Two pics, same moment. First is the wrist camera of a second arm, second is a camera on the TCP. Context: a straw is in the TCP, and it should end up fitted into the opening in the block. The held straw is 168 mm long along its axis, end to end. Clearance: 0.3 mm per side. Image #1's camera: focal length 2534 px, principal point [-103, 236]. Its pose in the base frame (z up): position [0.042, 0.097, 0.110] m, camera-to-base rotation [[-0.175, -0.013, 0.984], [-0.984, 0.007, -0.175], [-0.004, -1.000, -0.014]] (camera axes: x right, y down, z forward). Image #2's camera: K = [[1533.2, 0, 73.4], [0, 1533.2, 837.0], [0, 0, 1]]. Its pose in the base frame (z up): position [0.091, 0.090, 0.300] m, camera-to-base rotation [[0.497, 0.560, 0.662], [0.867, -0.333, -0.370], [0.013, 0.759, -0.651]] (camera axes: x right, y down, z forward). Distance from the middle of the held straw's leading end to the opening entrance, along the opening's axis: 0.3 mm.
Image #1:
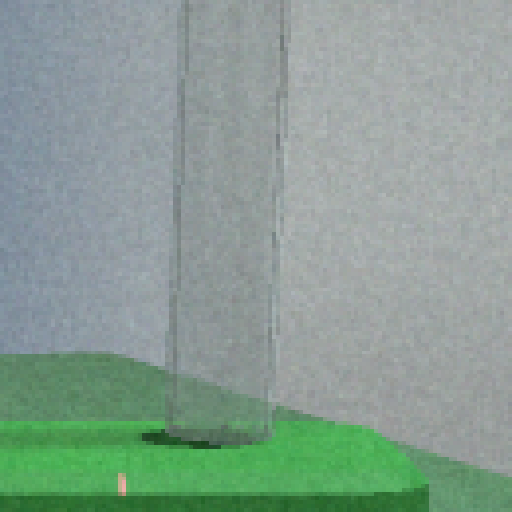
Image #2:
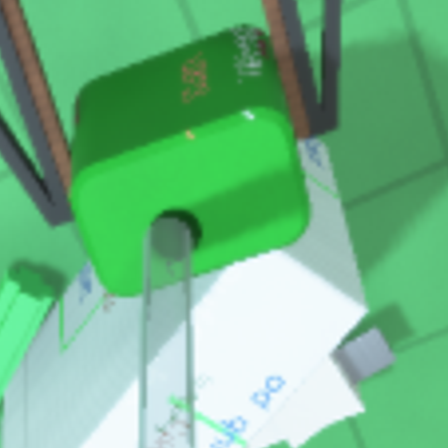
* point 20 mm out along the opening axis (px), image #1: [202, 118]
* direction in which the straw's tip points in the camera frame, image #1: [-0.02, 0.99, 0.10]
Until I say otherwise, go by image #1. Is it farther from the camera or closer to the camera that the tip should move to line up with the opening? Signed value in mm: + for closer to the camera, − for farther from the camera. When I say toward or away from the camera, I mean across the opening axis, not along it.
1
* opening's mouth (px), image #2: [175, 234]
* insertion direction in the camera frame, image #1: [0.00, 1.00, 0.09]
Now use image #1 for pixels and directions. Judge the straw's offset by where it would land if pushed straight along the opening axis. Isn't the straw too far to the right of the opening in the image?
Yes
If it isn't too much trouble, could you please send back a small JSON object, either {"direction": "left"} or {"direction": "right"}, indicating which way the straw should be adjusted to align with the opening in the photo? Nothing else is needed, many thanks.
{"direction": "left"}
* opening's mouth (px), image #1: [199, 438]
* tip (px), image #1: [219, 433]
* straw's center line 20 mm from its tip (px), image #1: [231, 114]
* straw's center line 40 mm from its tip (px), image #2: [167, 382]
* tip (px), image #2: [167, 240]
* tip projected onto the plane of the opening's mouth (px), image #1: [218, 437]
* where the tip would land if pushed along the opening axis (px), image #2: [167, 240]
